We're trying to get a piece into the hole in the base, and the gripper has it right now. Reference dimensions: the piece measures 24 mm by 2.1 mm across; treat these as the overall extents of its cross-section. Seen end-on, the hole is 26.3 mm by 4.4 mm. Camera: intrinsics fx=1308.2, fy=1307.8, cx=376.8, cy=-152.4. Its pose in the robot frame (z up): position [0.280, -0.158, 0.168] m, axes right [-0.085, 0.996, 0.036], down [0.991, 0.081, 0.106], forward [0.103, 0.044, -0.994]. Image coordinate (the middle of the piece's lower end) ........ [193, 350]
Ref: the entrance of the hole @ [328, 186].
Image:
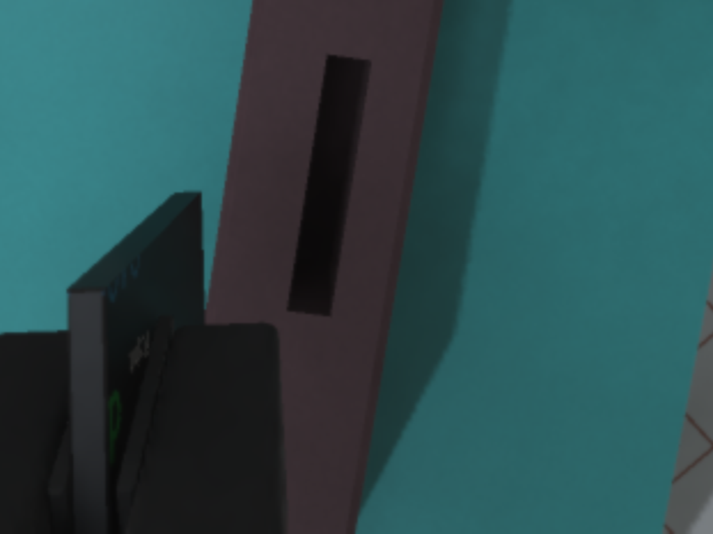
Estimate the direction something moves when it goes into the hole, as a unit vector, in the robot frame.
[0.00, 0.00, -1.00]
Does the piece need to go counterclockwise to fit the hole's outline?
No
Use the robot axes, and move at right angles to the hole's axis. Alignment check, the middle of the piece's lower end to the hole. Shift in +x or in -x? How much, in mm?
-x, 3.2 mm
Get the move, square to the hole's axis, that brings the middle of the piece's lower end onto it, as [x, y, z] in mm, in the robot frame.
[-3.2, 10.1, 0.0]
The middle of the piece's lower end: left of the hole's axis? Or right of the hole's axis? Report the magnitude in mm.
left, 10.0 mm
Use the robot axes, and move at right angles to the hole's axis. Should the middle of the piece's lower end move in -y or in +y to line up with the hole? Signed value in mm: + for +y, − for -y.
10.1
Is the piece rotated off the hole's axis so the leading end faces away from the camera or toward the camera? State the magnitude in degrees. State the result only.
away, 11°
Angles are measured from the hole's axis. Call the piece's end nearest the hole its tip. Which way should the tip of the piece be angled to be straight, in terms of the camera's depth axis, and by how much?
Toward the camera, 11°
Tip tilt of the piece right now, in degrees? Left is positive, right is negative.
-5°
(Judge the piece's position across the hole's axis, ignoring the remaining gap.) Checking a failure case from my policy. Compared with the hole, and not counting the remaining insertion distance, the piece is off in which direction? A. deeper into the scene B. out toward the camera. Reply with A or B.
A
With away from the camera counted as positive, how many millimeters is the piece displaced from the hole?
3.5 mm
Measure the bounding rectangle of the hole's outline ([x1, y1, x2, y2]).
[286, 54, 371, 316]
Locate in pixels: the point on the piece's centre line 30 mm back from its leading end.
[99, 509]
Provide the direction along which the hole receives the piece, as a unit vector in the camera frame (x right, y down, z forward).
[-0.04, -0.11, 0.99]
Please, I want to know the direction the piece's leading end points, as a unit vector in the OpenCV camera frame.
[0.03, 0.10, 0.99]
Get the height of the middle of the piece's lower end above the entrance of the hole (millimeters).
28.1 mm
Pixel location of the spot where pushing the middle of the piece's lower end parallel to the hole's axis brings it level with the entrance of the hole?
[223, 210]
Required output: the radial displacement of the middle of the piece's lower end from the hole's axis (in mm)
10.6 mm
